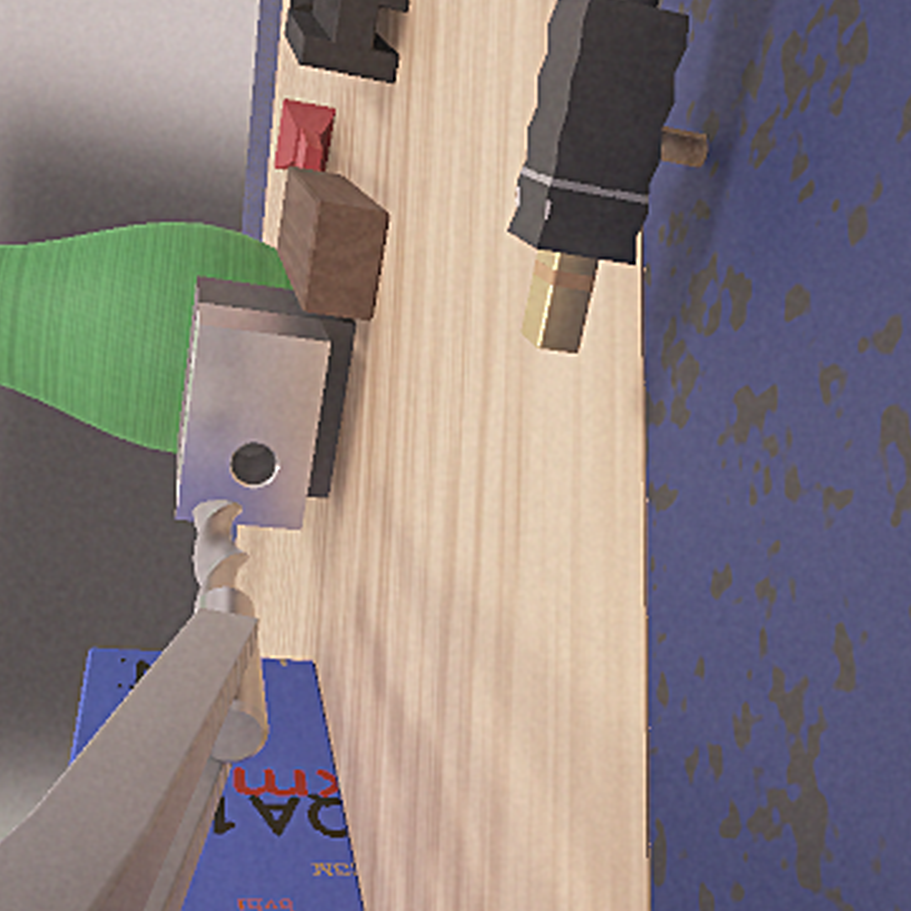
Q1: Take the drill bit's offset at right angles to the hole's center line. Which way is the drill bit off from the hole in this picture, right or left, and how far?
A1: Left, 7.0 mm
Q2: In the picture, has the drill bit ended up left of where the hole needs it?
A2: Yes
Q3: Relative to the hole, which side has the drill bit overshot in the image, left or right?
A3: Left
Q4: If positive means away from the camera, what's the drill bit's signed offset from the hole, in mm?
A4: -1.7 mm
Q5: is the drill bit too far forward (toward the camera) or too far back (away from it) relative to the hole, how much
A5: too far forward, 1.7 mm
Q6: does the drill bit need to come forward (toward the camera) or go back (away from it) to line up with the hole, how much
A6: back, 1.7 mm
